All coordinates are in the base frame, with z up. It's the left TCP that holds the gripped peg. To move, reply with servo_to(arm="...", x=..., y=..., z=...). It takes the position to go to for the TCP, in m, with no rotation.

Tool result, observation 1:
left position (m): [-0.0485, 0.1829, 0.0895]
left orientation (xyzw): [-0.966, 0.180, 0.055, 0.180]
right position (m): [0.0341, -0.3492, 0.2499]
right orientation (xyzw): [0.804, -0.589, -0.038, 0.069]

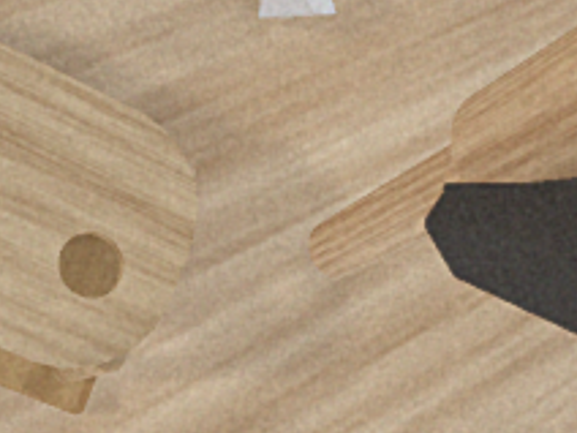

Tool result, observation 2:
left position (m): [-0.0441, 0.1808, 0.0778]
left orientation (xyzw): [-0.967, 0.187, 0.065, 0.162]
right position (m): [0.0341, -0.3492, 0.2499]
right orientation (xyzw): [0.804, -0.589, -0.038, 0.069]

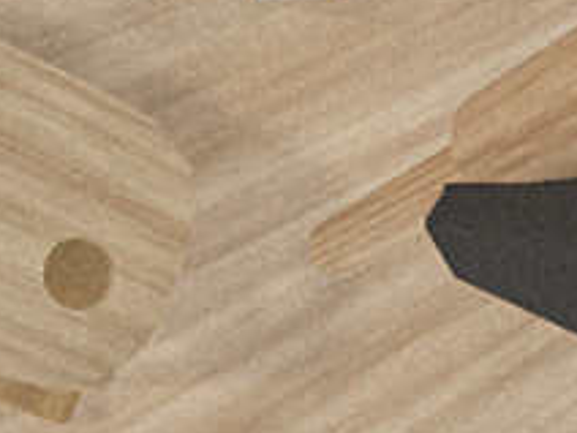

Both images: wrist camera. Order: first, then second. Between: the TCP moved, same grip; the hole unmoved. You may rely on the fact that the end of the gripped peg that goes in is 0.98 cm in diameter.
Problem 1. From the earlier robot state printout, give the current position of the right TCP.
[0.0341, -0.3492, 0.2499]
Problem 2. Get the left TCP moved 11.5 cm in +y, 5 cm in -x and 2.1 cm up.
servo_to(arm="left", x=-0.0941, y=0.2958, z=0.0988)
